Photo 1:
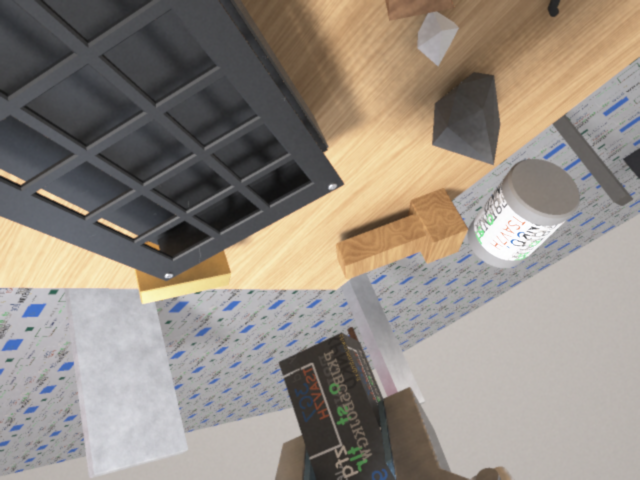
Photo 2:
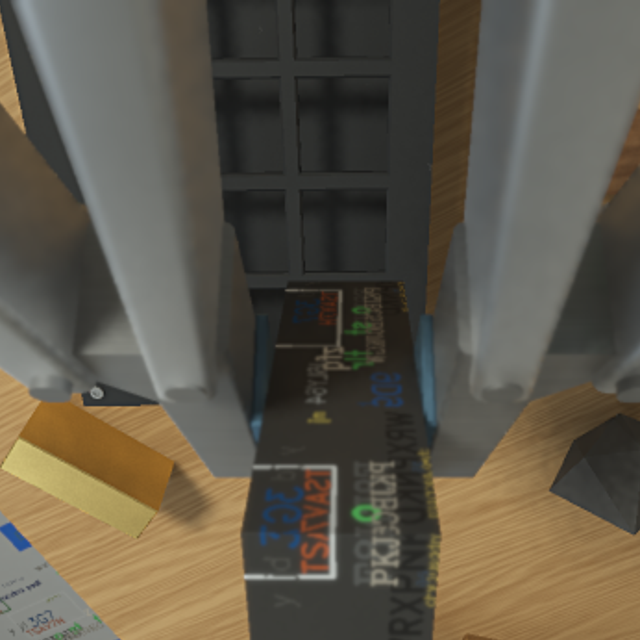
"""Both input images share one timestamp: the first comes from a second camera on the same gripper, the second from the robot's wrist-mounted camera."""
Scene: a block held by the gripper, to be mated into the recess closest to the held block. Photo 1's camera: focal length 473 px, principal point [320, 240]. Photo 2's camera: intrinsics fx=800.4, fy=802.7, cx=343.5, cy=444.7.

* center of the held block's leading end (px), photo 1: [321, 351]
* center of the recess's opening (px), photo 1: [252, 154]
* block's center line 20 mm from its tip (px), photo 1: [344, 414]
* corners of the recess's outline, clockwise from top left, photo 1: [212, 155], [264, 124], [289, 154], [241, 181]
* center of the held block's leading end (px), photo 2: [345, 334]
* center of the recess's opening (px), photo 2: [344, 233]
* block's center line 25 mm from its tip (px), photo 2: [344, 397]
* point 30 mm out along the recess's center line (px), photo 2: [344, 269]
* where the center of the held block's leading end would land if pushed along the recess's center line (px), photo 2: [345, 204]
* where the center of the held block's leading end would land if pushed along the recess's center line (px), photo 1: [242, 144]
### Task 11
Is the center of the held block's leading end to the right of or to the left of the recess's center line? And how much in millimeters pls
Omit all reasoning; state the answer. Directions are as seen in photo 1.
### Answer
left, 2.1 mm
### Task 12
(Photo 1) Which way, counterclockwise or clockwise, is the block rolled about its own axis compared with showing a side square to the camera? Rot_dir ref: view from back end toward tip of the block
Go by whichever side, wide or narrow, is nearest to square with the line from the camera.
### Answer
counterclockwise
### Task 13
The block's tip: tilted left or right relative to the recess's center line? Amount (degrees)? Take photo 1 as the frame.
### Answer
0°
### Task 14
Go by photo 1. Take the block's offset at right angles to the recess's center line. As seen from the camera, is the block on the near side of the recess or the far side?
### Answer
near
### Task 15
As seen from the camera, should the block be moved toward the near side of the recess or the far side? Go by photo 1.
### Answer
far
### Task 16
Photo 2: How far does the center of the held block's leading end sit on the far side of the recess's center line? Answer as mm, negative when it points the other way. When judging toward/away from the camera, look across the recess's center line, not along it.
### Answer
-8.4
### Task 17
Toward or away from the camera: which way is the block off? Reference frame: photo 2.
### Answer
Toward the camera
